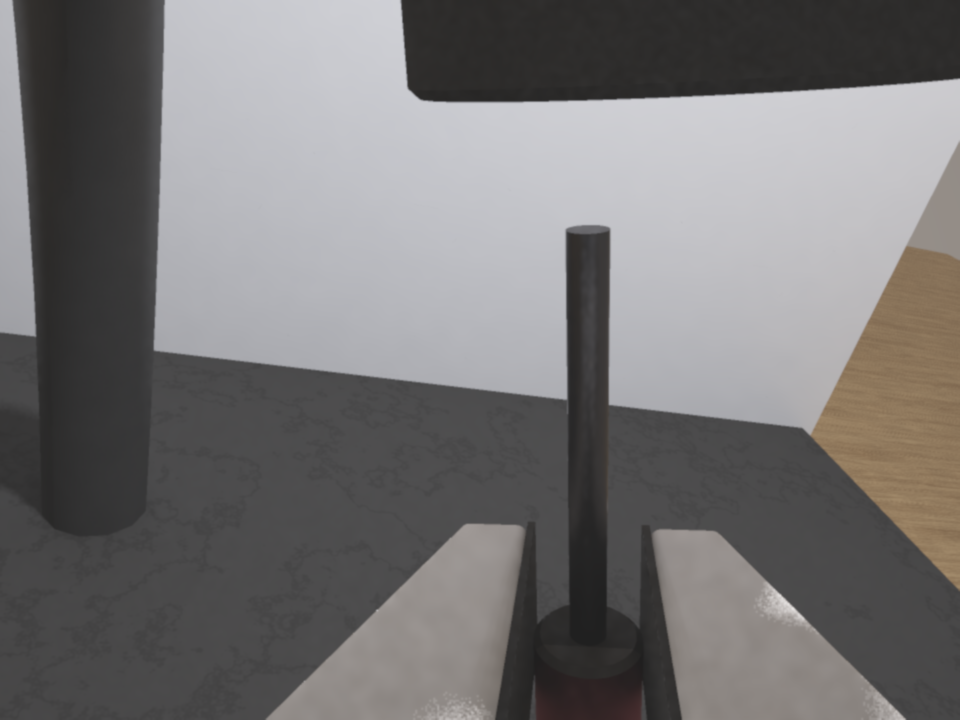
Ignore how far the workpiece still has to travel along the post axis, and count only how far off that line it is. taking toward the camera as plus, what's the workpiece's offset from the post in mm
-11.4 mm
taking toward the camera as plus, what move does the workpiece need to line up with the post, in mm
+11.4 mm
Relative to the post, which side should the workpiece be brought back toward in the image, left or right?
Left
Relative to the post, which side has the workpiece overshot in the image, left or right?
Right
